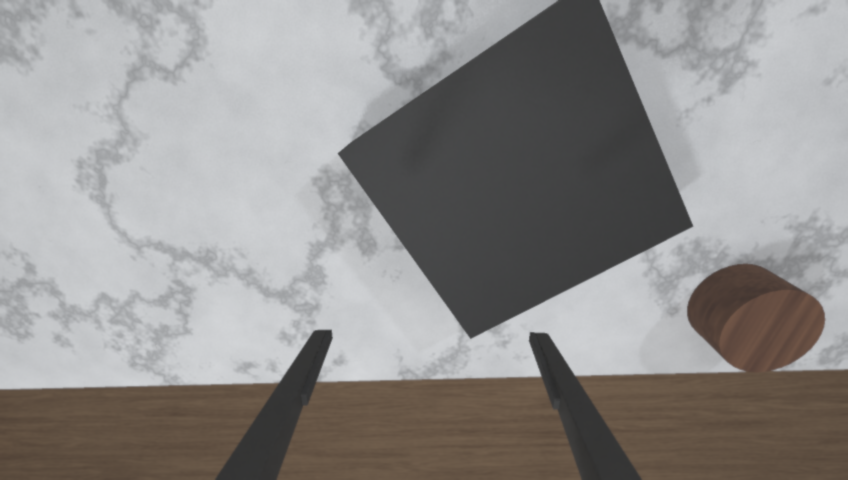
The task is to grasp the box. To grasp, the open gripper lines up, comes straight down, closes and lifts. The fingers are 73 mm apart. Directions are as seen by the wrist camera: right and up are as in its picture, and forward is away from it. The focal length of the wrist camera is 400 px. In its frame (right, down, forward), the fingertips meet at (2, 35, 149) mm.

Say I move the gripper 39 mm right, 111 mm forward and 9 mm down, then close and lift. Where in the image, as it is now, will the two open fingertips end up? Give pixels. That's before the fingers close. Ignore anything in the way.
(431, 307) and (544, 309)

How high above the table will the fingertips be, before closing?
13 mm

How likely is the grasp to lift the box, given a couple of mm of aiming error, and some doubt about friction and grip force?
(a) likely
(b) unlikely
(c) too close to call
b
